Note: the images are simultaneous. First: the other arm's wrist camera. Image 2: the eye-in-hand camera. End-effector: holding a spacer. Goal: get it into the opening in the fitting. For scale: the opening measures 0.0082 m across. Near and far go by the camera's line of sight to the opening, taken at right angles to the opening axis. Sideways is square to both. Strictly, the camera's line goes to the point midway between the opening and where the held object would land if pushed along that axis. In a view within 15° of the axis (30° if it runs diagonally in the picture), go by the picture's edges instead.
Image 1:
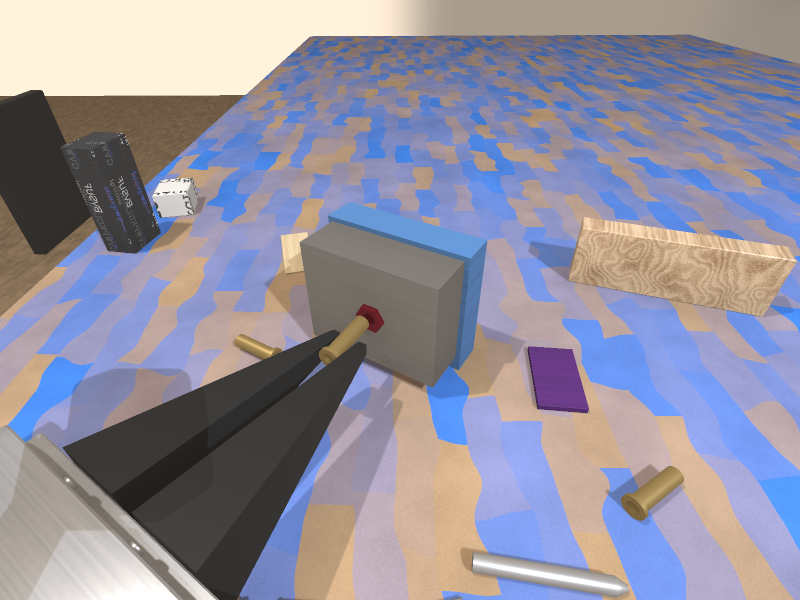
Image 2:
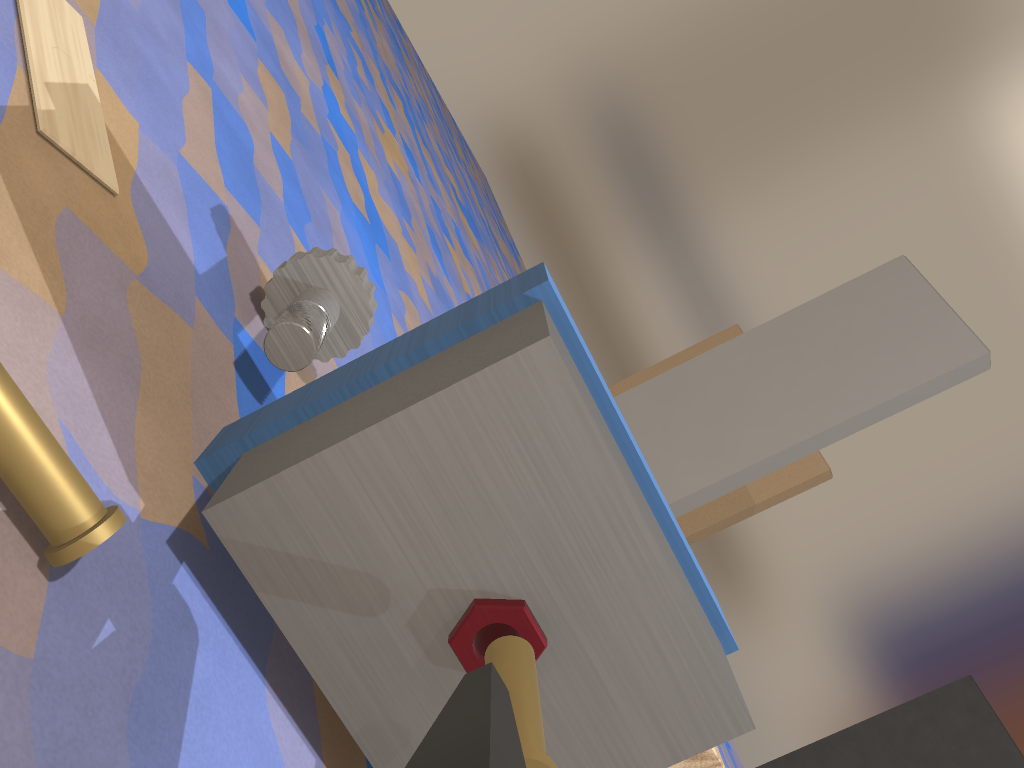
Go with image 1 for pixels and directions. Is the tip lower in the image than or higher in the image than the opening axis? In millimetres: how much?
1.4 mm higher
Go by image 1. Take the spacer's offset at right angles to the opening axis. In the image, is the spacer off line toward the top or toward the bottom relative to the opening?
Toward the top
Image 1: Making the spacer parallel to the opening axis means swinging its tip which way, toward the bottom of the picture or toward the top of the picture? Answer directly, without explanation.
down
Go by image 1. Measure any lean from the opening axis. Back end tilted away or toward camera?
toward
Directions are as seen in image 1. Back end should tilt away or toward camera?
away
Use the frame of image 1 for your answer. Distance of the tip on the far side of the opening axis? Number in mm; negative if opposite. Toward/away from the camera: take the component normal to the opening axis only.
-1.7
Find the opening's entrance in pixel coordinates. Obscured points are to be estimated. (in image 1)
(368, 320)
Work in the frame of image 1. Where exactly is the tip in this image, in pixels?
(362, 322)
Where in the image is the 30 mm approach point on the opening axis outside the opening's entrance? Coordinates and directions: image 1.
(330, 356)
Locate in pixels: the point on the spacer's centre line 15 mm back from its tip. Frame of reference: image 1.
(345, 340)
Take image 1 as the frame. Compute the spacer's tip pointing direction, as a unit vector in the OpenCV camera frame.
[0.46, -0.54, 0.71]
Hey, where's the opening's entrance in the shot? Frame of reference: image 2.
(497, 645)
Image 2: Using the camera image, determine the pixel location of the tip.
(509, 656)
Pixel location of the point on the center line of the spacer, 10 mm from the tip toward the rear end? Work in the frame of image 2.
(512, 698)
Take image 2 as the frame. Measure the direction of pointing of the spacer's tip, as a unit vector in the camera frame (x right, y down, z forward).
[-0.05, -0.34, 0.94]
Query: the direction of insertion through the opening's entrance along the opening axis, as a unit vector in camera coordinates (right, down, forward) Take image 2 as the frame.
[-0.01, -0.29, 0.96]
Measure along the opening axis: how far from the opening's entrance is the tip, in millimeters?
5.1 mm
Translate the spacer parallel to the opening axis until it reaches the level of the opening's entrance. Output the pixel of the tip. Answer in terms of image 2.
(509, 639)
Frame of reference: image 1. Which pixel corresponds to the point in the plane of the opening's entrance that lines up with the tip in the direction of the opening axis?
(368, 316)
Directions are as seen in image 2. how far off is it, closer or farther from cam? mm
closer, 1.1 mm
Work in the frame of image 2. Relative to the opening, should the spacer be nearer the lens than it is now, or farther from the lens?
Farther
